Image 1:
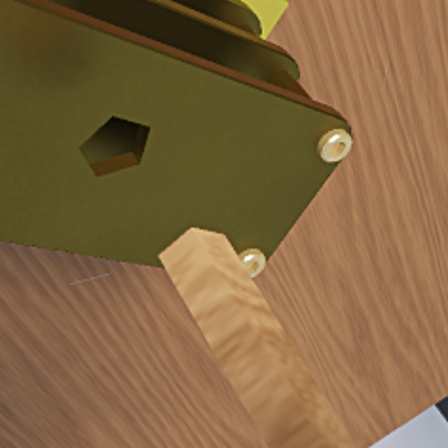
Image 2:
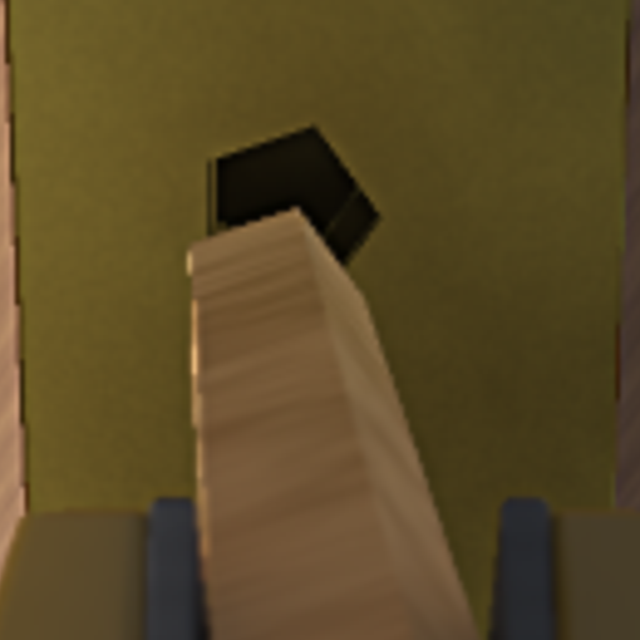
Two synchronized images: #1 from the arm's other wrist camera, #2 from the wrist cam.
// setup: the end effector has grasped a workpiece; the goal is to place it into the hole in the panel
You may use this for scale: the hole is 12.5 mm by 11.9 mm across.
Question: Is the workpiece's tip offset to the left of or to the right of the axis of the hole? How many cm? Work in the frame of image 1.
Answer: 0.08 cm right

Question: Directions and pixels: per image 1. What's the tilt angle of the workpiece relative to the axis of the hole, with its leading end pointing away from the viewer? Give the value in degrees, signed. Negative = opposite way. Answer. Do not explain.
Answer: -1

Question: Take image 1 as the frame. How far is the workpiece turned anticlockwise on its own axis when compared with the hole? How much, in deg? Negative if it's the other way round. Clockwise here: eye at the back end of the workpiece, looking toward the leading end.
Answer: 0

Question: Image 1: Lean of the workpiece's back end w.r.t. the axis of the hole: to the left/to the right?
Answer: Left

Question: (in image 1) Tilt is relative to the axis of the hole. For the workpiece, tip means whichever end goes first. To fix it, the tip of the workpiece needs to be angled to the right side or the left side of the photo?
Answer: It needs to be angled to the left side.
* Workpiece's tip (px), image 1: (191, 252)
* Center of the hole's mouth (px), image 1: (116, 146)
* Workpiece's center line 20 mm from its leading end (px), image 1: (248, 348)
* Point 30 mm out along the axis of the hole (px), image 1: (194, 266)
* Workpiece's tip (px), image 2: (268, 299)
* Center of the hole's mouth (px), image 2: (285, 218)
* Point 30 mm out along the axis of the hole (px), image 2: (283, 307)
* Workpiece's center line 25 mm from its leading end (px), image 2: (286, 398)
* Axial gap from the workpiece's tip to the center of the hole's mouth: 2.78 cm
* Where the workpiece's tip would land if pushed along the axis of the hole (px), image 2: (272, 217)
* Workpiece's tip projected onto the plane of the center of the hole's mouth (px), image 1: (118, 142)
